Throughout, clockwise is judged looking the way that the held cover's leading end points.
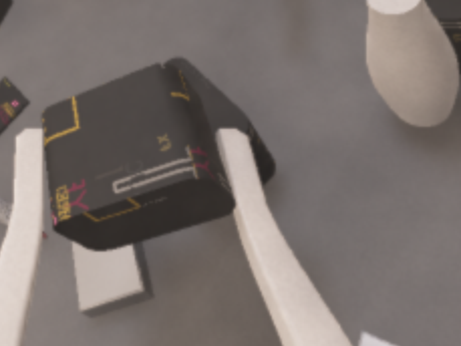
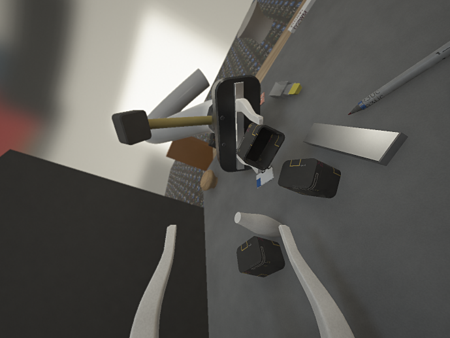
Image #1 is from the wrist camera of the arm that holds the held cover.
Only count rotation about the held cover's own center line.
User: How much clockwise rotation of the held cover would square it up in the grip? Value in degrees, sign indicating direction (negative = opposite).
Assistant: 30.8

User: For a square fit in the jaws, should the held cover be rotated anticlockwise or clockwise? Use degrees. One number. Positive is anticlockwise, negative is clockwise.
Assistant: -30.8
